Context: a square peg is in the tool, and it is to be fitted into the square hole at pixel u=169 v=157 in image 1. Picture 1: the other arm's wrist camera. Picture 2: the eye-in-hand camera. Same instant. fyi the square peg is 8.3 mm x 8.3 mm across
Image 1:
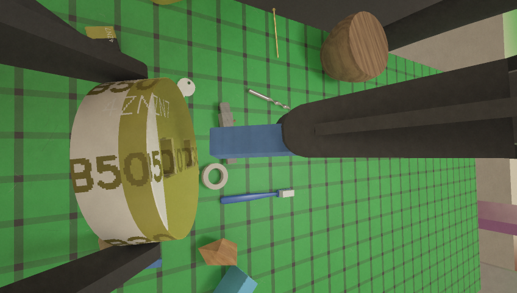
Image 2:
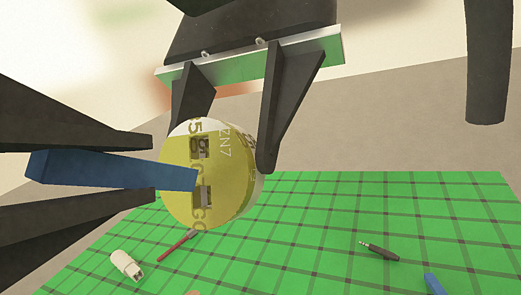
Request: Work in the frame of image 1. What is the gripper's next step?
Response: Tilt the square peg's tail end 3 deg up in the image and 9 deg away from the camera, pivoting on its tip. Roll it 13 deg counterclockwise, as seen from its tail end. Move the square peg 2.4 mm down in the image and 12.6 mm toward the camera. Then slide it straight in.

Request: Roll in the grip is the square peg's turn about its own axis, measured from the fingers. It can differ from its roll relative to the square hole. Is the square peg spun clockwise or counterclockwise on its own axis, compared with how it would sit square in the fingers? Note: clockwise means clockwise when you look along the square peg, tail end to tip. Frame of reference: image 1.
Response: clockwise
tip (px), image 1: [213, 144]
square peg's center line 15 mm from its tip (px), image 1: [261, 141]
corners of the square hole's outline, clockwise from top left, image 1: [160, 138], [172, 139], [176, 172], [164, 177]
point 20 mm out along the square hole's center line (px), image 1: [245, 149]
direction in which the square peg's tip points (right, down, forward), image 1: [-0.99, 0.05, 0.12]
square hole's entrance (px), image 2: [198, 147]
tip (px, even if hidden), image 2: [188, 178]
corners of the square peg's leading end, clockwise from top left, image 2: [183, 167], [198, 170], [193, 190], [179, 186]
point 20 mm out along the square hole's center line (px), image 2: [162, 144]
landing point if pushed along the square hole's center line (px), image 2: [204, 177]
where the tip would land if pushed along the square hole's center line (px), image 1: [181, 147]

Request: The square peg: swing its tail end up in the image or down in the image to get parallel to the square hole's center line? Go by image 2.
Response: down

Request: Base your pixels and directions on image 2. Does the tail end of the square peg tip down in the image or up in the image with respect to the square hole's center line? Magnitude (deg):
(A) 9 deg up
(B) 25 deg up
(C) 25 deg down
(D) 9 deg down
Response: A

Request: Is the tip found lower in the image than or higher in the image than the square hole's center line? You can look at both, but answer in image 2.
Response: lower
